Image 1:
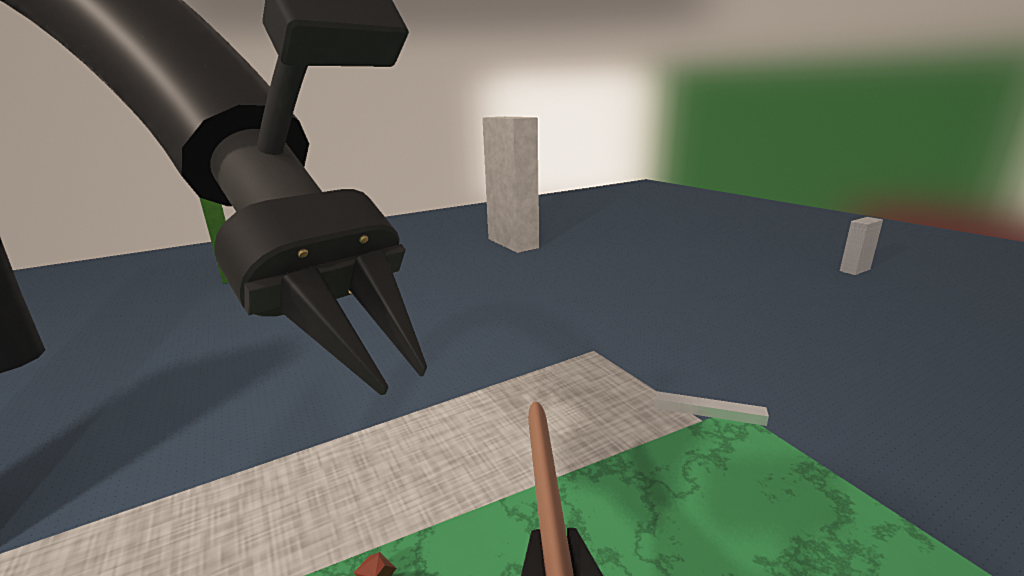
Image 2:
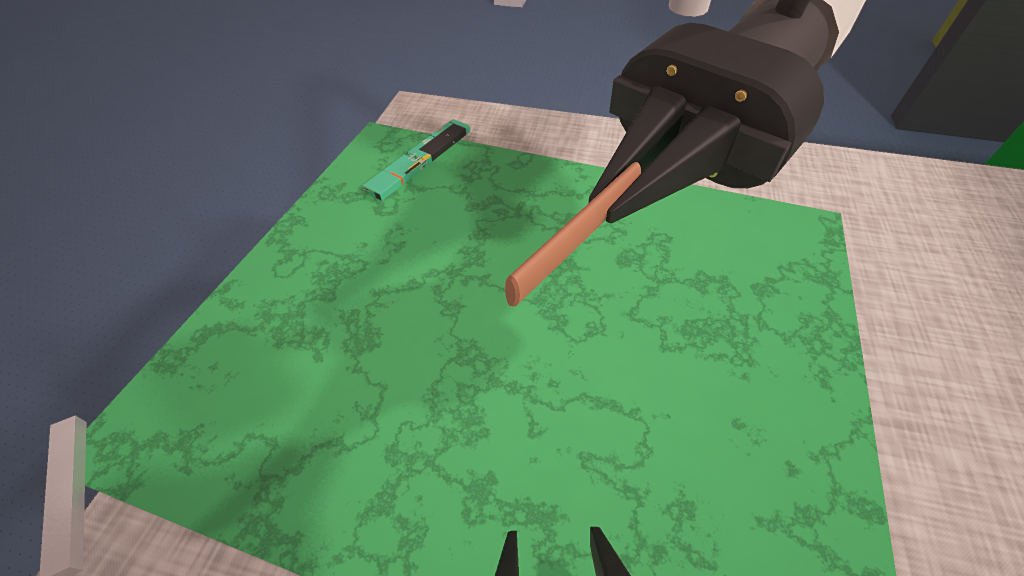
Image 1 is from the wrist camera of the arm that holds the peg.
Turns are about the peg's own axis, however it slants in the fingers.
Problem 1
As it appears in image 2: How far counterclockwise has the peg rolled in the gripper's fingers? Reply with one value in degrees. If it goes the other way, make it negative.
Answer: -6
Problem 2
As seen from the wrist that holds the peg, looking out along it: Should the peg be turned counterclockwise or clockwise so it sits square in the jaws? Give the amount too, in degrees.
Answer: 6° clockwise
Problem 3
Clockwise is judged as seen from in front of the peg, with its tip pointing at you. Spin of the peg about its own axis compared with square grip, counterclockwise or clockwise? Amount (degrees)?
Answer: 6° clockwise
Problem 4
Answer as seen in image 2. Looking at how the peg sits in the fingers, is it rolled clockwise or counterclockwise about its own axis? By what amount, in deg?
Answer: 6° clockwise
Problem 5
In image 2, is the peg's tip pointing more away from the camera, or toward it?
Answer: Toward
